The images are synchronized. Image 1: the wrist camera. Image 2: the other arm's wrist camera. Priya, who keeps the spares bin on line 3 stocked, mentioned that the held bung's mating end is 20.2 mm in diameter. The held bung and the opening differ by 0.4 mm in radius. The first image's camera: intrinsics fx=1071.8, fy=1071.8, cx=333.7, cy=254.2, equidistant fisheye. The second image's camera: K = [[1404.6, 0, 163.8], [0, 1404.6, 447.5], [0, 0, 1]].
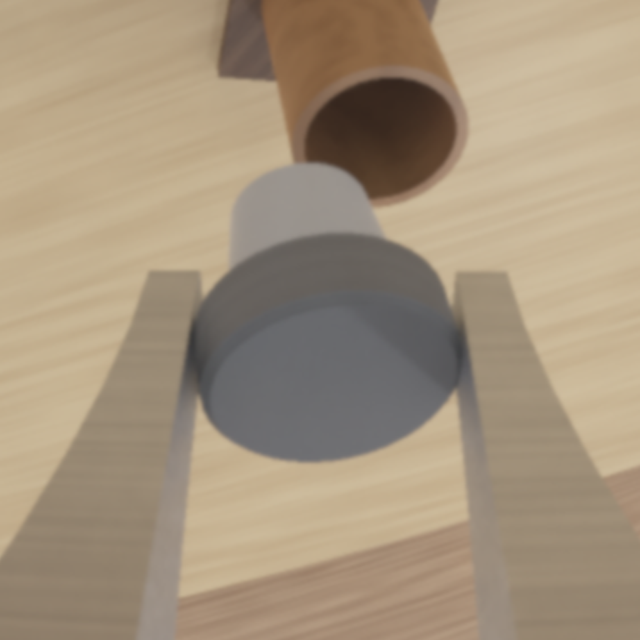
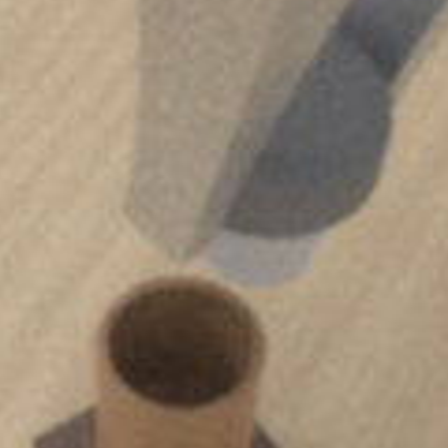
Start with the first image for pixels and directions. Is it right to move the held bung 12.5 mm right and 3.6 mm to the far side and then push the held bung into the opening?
Yes. It's already straight, so go ahead.
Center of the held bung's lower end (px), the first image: (299, 217)
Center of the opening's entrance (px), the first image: (381, 140)
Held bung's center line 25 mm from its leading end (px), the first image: (332, 376)
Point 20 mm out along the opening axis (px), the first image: (413, 244)
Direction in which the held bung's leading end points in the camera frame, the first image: [-0.16, -0.70, 0.70]
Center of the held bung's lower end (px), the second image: (257, 235)
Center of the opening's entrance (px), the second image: (181, 345)
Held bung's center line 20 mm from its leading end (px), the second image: (271, 136)
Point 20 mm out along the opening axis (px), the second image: (187, 260)
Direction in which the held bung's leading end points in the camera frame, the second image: [-0.03, 0.48, 0.88]
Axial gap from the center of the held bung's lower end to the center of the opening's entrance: 14.3 mm
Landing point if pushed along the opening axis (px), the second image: (248, 296)
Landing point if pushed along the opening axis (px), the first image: (284, 143)
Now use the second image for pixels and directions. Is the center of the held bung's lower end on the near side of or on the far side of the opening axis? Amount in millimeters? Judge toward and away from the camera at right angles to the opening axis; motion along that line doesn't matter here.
Far side, 9.6 mm
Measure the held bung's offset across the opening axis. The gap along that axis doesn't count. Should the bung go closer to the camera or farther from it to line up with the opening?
Closer
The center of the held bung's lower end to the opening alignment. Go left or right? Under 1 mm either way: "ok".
Left
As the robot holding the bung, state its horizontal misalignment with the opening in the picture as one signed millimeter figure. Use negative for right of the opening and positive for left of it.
-8.8 mm
